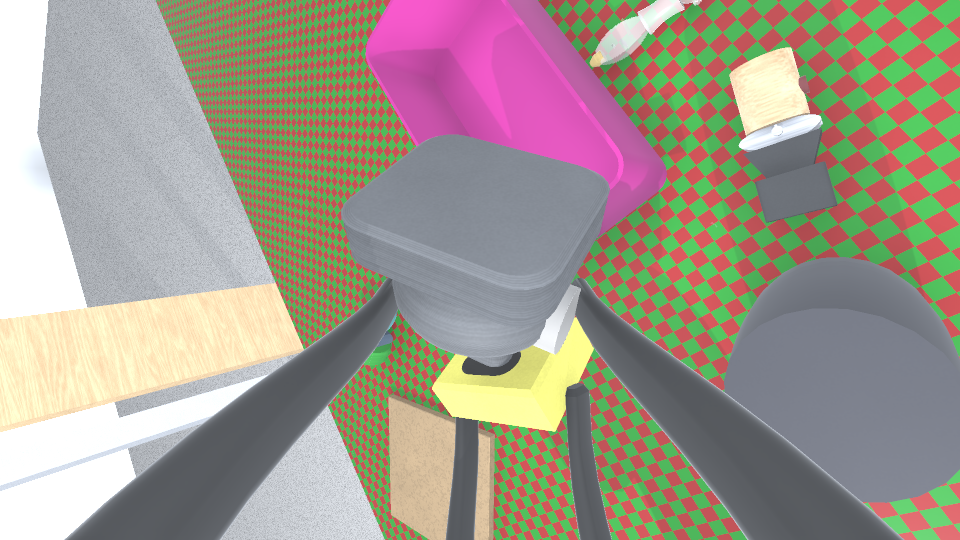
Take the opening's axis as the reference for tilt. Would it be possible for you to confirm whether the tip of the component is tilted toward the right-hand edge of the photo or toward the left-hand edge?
It is tilted toward the left-hand edge.

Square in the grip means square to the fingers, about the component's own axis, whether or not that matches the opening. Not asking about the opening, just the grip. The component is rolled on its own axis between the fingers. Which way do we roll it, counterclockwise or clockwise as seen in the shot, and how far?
Counterclockwise, 28°

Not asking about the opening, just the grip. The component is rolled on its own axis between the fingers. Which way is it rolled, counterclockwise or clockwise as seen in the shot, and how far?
Clockwise, 28°

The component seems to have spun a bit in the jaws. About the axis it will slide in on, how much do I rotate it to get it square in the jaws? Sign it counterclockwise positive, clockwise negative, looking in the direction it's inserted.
28°

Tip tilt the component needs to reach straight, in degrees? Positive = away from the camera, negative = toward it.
-28°
